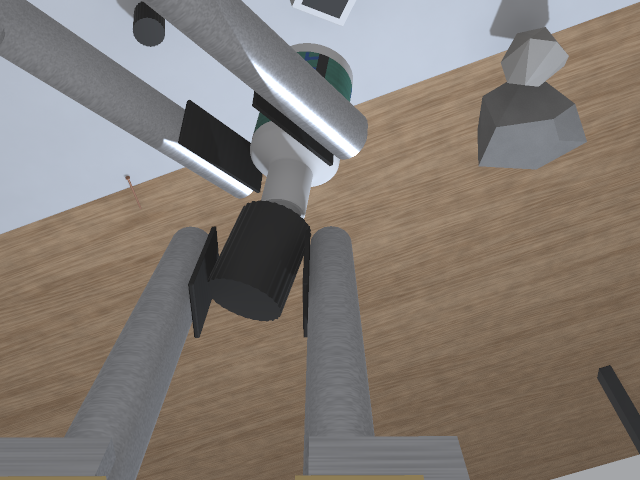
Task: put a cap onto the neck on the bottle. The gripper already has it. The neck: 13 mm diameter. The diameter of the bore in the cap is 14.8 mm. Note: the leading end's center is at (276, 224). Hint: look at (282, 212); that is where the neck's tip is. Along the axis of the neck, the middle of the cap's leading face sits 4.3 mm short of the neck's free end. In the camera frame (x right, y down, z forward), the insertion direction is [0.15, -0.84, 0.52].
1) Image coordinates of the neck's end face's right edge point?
(304, 217)

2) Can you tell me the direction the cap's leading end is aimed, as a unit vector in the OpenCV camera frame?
[0.30, -0.80, 0.52]

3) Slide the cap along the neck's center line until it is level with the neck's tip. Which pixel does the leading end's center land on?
(279, 211)

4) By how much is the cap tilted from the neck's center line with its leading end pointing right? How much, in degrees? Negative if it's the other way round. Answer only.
9

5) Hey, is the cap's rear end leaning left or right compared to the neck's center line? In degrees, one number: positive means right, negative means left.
-9

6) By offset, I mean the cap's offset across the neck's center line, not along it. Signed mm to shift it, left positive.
-0.9 mm

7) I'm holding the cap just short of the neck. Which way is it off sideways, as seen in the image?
Left.
